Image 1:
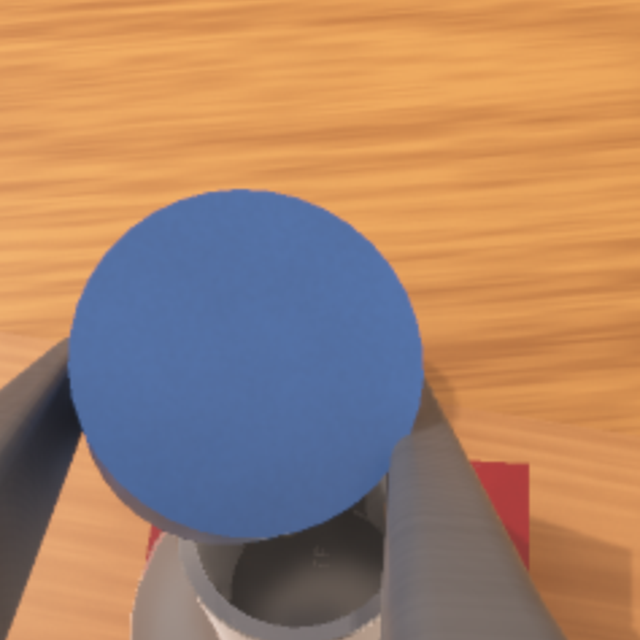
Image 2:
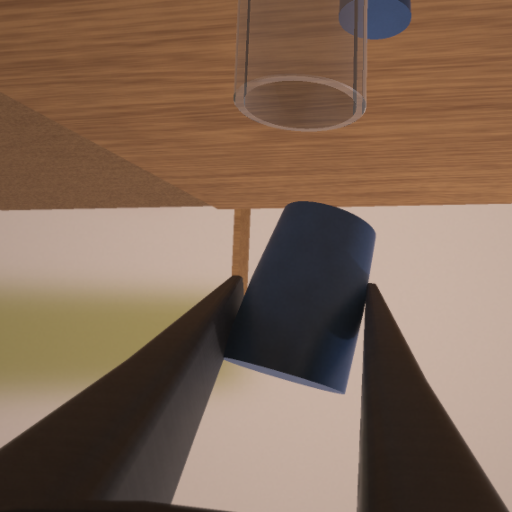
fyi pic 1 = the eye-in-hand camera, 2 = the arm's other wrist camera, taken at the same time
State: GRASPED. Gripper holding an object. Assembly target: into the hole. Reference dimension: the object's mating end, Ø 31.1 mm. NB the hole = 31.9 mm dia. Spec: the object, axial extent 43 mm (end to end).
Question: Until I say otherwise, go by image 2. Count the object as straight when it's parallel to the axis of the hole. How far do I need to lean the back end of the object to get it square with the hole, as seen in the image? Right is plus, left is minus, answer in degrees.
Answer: 15°

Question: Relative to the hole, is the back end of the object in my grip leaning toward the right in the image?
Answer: No

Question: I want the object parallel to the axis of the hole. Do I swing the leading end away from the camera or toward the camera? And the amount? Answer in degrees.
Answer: 10° toward

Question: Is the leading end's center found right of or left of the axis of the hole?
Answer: right

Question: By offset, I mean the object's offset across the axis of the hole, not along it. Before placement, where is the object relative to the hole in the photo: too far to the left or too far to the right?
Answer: It's too far to the right.
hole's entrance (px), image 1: (300, 519)
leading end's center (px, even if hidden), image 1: (208, 431)
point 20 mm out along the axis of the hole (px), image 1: (289, 475)
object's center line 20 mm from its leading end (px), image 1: (225, 402)
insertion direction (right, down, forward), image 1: [0.04, 0.45, 0.89]
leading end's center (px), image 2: (329, 224)
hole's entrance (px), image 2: (300, 107)
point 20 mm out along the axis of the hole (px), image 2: (298, 175)
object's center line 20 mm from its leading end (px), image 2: (308, 291)
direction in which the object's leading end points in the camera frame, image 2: [0.27, -0.92, 0.29]
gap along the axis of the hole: 34 mm
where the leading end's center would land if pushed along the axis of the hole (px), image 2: (332, 108)
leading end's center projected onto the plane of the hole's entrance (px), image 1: (240, 514)
